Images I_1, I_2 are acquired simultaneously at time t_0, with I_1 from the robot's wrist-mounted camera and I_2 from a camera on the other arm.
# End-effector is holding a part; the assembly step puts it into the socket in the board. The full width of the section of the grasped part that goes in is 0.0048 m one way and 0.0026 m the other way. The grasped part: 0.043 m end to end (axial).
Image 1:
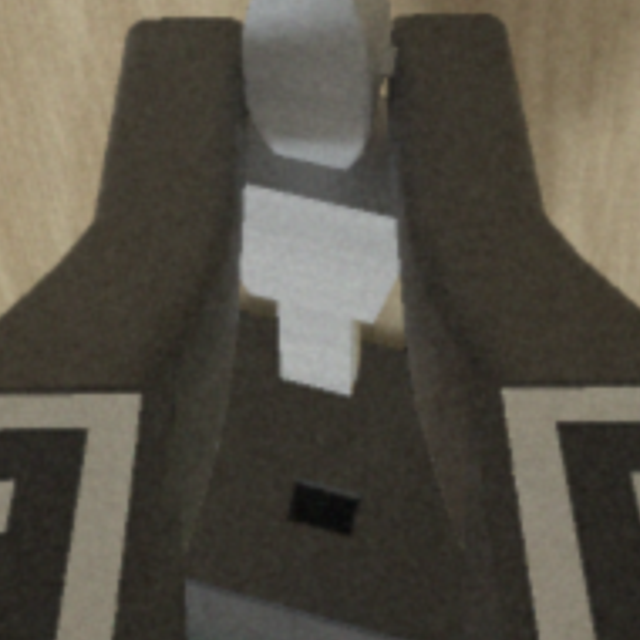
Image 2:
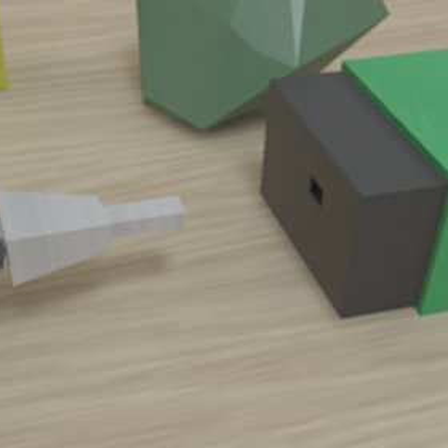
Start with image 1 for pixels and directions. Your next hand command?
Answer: It's lined up and straight, so guide it straight in.
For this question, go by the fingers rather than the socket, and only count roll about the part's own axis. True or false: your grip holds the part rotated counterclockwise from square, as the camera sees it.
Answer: False
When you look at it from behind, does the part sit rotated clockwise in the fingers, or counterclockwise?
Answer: clockwise
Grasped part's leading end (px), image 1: (321, 369)
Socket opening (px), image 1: (322, 507)
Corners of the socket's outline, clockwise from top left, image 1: (295, 480), (359, 497), (349, 534), (285, 517)
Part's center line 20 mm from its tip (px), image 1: (319, 207)
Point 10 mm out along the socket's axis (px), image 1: (321, 448)
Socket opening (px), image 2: (315, 192)
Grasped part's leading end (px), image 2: (181, 211)
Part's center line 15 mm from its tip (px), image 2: (84, 225)
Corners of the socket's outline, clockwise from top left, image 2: (310, 176), (322, 192), (320, 208), (308, 192)
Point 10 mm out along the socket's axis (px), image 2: (255, 200)
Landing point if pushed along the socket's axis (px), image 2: (315, 192)
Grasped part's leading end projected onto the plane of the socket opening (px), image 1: (323, 506)
